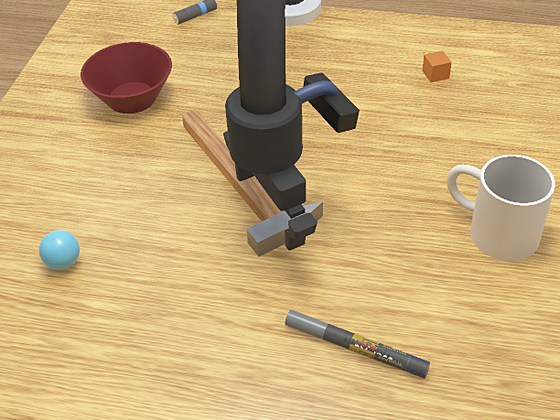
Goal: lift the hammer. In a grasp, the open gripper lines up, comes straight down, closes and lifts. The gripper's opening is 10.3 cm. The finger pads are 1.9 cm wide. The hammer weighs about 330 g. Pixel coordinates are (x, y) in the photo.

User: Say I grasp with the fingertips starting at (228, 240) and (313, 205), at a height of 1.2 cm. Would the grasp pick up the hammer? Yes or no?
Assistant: No
